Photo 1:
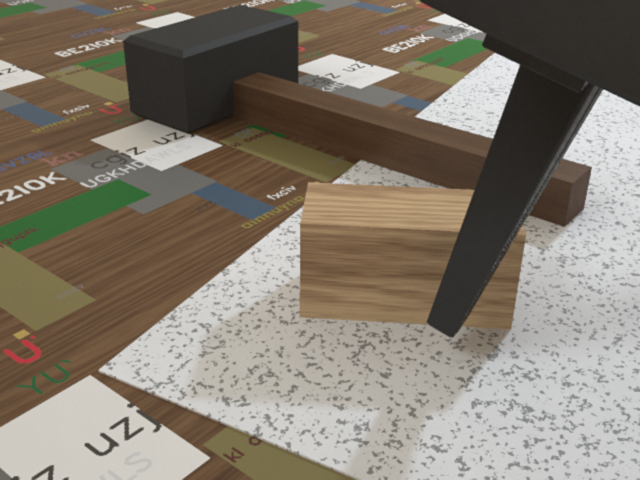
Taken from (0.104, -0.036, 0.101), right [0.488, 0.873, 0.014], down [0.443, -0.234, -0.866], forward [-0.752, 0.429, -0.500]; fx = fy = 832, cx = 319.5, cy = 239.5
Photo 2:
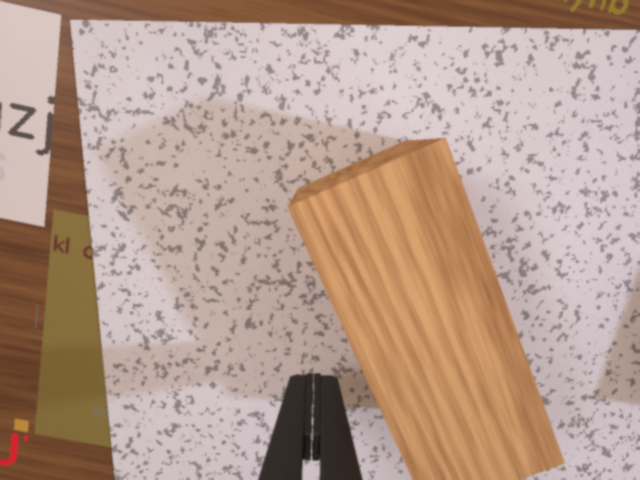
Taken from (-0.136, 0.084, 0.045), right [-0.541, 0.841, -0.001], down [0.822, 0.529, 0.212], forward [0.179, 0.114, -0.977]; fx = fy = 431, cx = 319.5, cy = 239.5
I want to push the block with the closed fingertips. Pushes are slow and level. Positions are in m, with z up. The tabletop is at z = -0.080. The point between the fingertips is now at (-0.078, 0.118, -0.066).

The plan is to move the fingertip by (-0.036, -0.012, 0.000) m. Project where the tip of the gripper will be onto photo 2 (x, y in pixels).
(349, 260)

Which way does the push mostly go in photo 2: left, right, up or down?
up

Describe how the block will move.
It slides, and turns clockwise by about 15° (seen from above).
